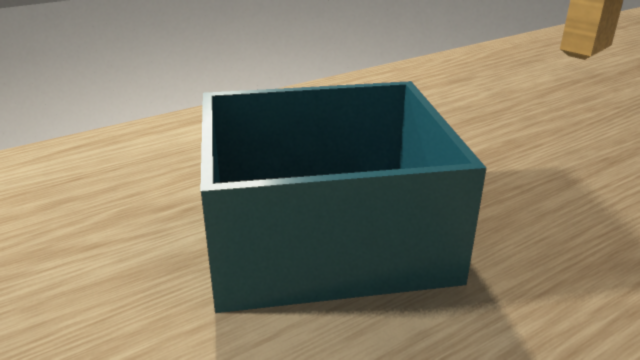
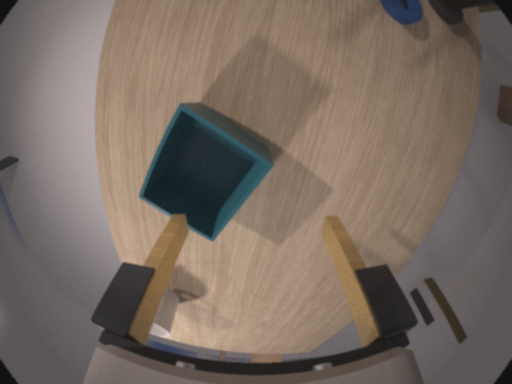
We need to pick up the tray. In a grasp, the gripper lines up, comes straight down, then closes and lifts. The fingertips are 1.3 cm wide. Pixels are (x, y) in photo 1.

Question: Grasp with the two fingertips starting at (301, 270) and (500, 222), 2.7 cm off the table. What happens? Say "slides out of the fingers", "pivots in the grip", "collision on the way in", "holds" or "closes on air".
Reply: slides out of the fingers
